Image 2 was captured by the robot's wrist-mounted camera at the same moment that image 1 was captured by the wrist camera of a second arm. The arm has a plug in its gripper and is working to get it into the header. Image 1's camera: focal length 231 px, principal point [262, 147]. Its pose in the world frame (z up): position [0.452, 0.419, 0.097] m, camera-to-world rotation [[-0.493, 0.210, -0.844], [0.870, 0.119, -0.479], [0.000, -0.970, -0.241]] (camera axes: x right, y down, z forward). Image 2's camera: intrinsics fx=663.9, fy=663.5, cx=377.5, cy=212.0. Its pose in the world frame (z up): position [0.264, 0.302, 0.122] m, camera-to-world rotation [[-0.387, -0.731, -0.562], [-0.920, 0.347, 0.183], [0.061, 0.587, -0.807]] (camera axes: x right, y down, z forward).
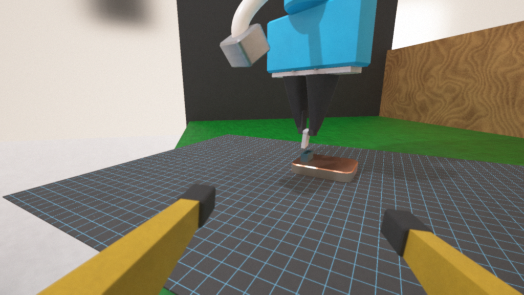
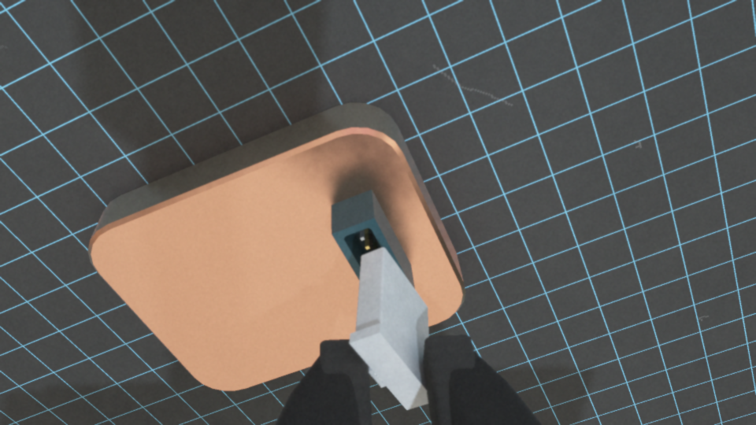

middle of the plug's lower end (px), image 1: [304, 146]
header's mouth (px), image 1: [307, 152]
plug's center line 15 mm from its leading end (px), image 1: [306, 135]
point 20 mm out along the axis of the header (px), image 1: [308, 136]
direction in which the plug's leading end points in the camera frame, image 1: [-0.09, 0.95, 0.29]
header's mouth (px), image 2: [375, 265]
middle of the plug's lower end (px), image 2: [395, 281]
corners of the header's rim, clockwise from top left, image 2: [342, 237], [370, 227], [405, 292], [380, 301]
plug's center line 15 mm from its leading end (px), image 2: [394, 343]
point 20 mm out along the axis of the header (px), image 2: [382, 340]
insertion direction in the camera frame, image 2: [-0.06, -0.59, 0.81]
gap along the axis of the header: 7 mm
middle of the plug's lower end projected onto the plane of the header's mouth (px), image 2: [392, 259]
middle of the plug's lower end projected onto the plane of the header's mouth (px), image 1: [304, 151]
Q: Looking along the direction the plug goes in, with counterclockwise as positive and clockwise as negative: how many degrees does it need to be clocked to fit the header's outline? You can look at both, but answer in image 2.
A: -6°
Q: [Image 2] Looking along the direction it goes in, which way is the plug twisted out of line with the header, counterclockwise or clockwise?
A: It's twisted 6° counterclockwise out of line.
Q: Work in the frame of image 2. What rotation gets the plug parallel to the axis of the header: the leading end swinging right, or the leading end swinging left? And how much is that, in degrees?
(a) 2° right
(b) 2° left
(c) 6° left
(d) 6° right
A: c
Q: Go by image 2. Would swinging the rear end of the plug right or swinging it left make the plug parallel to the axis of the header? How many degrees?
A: right, 6°
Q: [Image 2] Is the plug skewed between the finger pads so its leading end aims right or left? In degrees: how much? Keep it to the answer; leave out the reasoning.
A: right, 5°
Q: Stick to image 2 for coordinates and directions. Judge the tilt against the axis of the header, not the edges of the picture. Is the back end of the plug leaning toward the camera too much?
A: No
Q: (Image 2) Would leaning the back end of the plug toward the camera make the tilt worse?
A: No
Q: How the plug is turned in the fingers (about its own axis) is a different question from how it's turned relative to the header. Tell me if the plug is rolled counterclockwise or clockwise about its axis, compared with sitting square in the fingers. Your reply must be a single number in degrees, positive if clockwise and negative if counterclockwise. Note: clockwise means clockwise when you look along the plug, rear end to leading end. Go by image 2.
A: -30
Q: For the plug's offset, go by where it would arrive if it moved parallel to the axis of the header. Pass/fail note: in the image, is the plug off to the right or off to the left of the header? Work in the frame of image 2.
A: Off to the right
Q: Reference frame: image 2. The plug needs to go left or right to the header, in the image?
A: Left
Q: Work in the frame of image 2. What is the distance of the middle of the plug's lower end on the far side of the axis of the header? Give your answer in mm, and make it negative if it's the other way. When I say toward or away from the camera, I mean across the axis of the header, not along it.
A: -1
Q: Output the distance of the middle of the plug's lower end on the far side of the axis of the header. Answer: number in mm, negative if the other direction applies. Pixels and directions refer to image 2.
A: -1
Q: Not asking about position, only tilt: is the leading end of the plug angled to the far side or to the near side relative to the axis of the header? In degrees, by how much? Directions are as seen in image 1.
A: far side, 2°
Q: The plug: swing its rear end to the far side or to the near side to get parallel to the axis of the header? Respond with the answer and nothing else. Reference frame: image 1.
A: far side
